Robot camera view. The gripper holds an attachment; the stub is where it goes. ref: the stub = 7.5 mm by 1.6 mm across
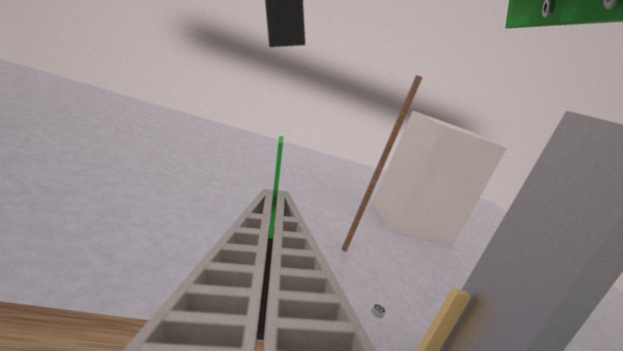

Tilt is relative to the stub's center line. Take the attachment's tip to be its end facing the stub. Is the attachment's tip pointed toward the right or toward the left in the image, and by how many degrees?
Toward the right, 11°
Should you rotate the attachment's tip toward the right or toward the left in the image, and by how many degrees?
Toward the left, 11°
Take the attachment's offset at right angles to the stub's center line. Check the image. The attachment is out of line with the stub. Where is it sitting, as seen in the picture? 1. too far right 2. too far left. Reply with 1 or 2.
2
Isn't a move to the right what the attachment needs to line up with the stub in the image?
Yes
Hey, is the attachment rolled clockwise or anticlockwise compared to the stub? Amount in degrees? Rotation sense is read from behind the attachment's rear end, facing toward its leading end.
clockwise, 1 deg
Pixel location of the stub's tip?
(281, 139)
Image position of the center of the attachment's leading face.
(288, 46)
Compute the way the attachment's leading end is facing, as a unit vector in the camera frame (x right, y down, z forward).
[0.05, 0.93, 0.36]
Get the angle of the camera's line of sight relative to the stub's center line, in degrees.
73 deg
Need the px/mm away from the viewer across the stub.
0.9
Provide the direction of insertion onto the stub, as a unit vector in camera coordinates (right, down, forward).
[-0.13, 0.91, 0.38]
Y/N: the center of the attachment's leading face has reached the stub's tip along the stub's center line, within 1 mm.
no
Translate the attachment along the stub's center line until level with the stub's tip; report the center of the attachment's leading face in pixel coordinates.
(278, 140)
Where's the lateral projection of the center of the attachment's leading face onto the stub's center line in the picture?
(290, 46)
